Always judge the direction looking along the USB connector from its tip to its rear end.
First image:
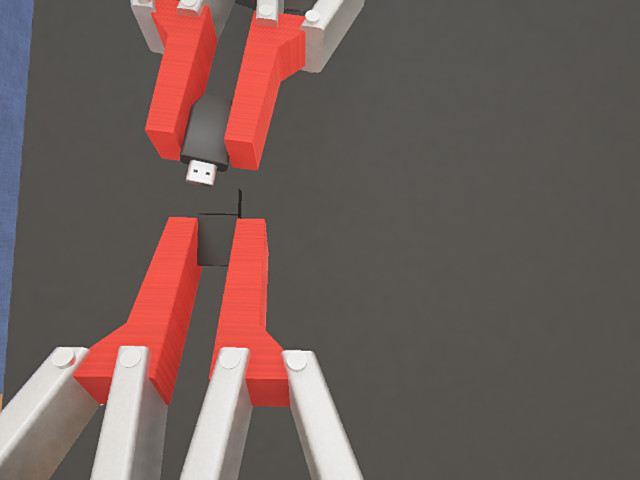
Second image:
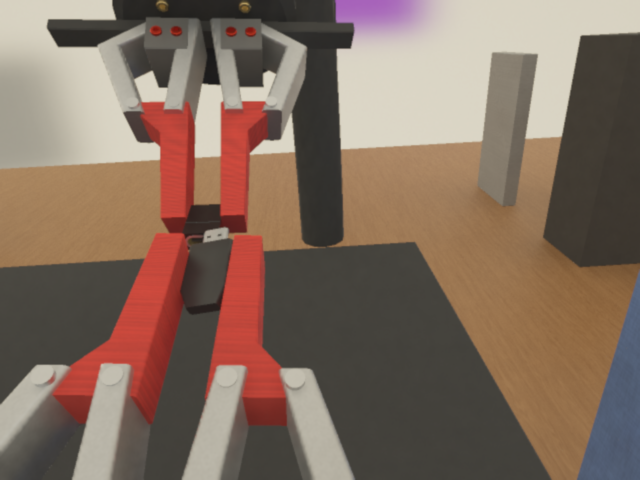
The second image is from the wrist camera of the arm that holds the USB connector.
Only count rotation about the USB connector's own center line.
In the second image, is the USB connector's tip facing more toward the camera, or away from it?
away
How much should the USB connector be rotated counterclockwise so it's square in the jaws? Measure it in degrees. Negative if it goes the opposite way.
14
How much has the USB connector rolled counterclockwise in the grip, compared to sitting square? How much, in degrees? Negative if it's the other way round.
-14
